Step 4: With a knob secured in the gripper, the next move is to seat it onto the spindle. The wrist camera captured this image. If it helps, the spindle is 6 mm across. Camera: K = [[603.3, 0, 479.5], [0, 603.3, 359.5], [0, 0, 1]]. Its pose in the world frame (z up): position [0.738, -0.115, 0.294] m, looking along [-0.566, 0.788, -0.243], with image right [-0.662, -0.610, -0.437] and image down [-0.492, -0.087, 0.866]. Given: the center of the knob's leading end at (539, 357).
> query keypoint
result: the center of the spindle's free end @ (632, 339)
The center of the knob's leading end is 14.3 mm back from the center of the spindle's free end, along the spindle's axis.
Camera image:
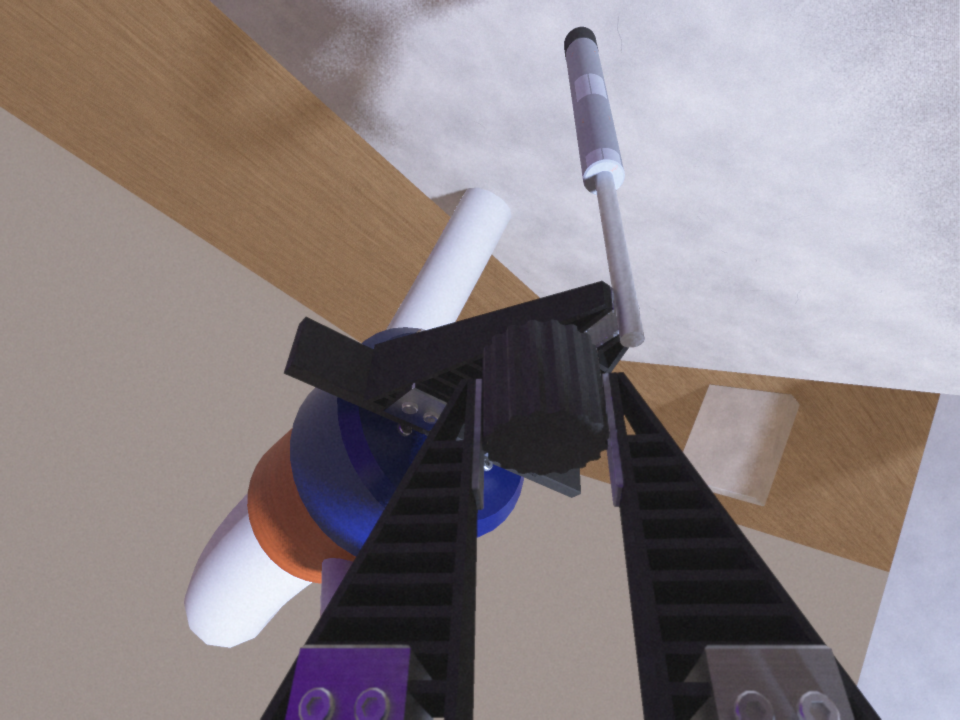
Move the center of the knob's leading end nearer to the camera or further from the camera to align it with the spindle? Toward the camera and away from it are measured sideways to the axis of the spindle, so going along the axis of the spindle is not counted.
further

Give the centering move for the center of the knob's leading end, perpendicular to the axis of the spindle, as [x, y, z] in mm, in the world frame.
[-23.2, -10.2, -6.8]

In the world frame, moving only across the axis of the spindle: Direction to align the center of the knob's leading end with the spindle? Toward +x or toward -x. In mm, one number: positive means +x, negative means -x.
-23.2

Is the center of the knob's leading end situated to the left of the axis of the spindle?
yes

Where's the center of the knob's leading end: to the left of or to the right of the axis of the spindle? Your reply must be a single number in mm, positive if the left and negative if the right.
+22.1

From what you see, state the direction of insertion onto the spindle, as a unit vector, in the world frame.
[0.00, 0.55, -0.83]

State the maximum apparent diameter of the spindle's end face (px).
25 px

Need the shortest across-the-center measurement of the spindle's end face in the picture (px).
16 px

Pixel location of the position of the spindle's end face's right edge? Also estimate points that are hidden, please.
(644, 338)

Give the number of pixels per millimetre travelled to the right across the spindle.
4.1

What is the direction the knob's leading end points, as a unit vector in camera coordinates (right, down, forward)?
[0.00, -0.78, 0.62]

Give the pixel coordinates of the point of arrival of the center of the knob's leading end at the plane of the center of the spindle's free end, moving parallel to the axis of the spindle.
(537, 312)
